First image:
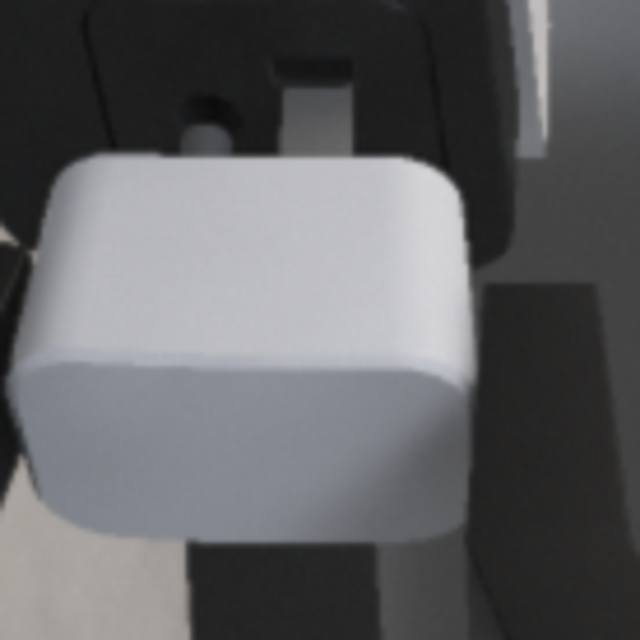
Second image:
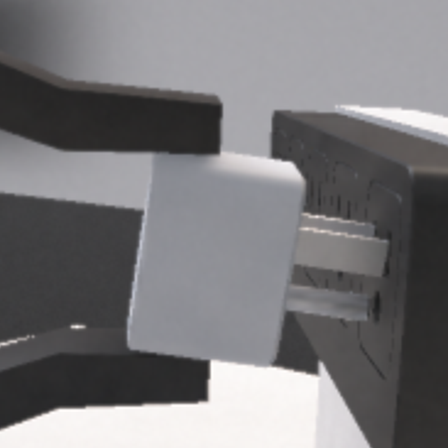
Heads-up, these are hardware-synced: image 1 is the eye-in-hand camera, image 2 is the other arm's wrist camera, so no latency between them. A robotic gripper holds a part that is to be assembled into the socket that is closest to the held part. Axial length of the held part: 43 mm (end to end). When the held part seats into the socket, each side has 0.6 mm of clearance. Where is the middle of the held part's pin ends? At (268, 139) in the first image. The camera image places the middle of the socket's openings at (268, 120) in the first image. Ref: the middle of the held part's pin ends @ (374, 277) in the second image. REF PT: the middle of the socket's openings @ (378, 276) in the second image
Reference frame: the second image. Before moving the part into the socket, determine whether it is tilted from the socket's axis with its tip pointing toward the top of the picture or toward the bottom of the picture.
down
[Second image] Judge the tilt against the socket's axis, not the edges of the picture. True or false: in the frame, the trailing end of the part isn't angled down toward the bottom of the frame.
True
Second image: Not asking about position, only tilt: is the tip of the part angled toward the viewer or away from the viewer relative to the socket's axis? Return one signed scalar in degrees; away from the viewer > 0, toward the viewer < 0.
1
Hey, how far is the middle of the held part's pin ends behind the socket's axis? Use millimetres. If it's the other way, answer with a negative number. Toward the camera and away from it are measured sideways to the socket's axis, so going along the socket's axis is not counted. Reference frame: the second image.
-1.6
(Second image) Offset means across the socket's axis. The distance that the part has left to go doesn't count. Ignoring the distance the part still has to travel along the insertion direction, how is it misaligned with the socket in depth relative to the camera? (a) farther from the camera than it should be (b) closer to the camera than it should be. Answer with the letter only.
b
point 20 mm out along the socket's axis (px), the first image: (232, 255)
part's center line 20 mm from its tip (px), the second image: (266, 261)
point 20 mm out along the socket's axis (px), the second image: (269, 272)
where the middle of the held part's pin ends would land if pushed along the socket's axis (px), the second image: (380, 278)
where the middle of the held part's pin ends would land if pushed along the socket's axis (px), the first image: (270, 132)
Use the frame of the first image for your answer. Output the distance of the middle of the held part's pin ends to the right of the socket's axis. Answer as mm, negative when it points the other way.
0.5
